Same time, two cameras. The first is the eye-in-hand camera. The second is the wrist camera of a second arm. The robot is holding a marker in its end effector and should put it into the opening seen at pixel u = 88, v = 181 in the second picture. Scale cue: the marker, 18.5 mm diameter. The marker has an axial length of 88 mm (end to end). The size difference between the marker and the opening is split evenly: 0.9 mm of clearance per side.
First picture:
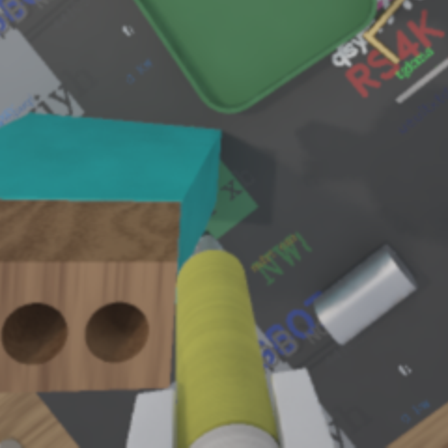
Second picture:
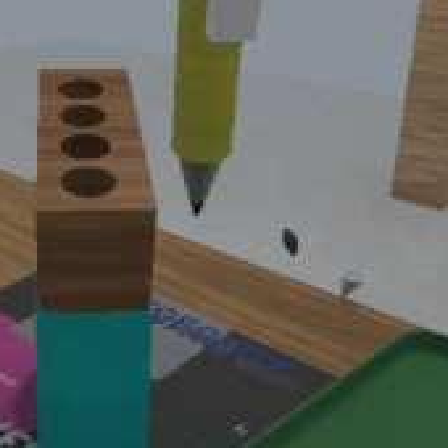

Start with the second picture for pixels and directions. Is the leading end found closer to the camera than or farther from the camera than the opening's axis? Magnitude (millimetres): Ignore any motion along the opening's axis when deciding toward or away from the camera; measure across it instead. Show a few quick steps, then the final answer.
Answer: The second picture: leading end at [196, 214], opening at [88, 181]
The first picture: leading end at [206, 232], opening at [117, 332]
Let g be the gap along the axis, d the offset away from the second picture's camera, and s the offset to the right in the second picture
s ≈ 37.9 mm
In the second picture it looks -10.2 mm out along the axis: 0.84 g + 0.54 d - 0.05 s = -10.2
In the first picture it looks 21.2 mm across the axis (right is positive): -1.0 d = 21.2
Solving: g = 3.7 mm, d = -21.2 mm
=> 21.2 mm closer

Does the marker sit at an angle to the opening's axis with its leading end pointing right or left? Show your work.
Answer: Leading end at [196, 214]
50 mm back along its center line: [206, 79]
If it were straight, that would be at [211, 76]
The difference has a component of 5.8 px left
At about 3.43 px/mm, that's 5.8 / 3.43 = 1.7 mm
Its back end leans asin(1.7 / 50) = 2° that way, so its leading end points right
=> Right
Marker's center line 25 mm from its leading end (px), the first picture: [211, 280]
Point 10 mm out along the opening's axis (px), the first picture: [112, 354]
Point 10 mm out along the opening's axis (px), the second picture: [88, 158]
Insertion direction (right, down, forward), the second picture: [0.00, 0.85, 0.52]
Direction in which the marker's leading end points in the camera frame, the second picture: [0.04, 0.84, 0.55]
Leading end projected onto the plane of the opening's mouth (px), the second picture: [195, 223]
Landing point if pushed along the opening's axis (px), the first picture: [206, 227]

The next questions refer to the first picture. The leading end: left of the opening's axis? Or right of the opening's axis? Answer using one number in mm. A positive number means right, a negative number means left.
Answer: 25.2

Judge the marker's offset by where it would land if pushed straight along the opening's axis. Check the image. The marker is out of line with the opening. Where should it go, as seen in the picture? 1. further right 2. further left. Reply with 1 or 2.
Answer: 2

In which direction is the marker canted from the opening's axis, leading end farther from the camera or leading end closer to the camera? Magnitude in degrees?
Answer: 2° closer

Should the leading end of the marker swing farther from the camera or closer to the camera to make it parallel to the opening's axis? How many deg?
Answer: 2° farther
